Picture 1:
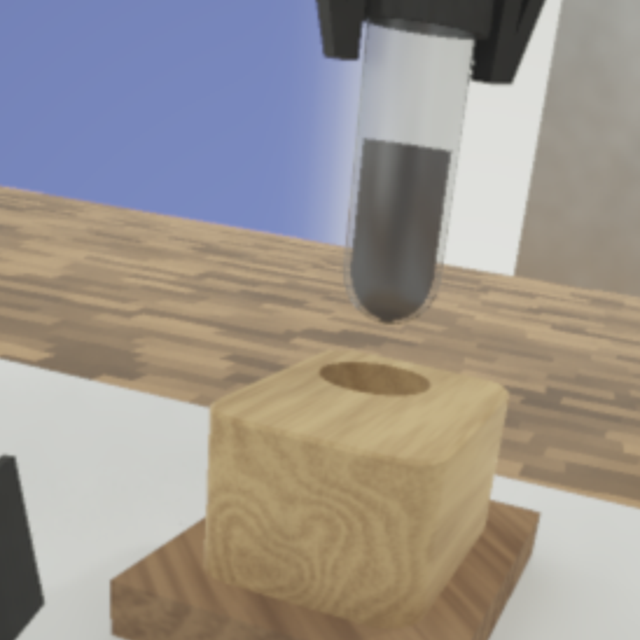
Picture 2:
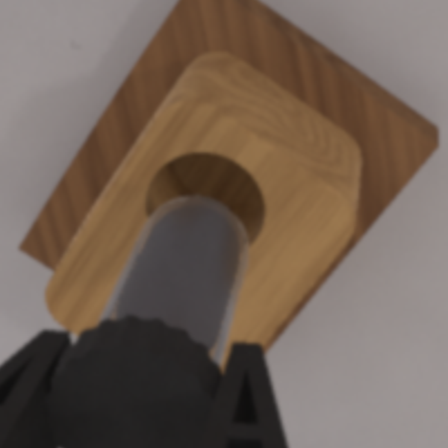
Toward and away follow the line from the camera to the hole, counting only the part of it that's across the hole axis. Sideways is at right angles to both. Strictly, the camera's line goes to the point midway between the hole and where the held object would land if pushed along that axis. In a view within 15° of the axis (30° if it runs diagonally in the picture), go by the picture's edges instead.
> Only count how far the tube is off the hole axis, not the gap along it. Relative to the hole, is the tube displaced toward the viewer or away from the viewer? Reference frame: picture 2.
Toward the viewer

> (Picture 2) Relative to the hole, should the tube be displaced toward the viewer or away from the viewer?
Away from the viewer

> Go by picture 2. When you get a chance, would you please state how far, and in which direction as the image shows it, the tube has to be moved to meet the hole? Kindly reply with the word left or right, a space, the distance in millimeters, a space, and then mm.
left 0.9 mm

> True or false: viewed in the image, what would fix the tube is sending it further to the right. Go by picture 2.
False

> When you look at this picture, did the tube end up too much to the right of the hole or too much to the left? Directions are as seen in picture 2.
right
